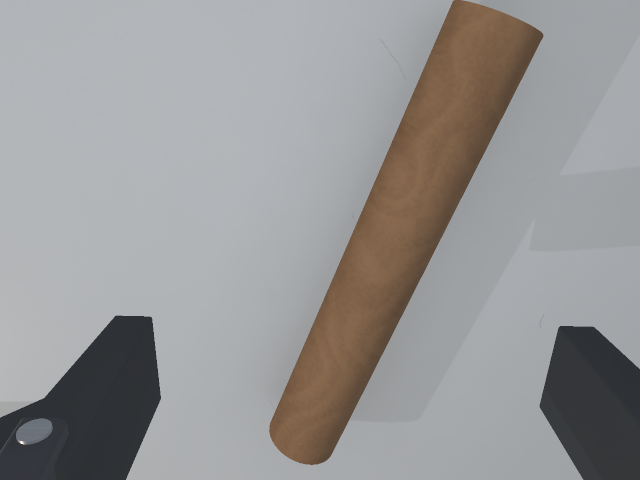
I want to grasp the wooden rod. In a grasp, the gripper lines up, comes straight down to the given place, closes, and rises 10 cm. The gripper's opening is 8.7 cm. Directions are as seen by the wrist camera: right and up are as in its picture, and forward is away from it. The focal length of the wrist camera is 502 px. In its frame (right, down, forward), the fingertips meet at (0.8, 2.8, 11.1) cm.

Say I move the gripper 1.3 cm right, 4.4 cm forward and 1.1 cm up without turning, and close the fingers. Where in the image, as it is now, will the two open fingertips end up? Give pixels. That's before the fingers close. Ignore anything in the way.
(245, 291) and (526, 298)

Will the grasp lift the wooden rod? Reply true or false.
false
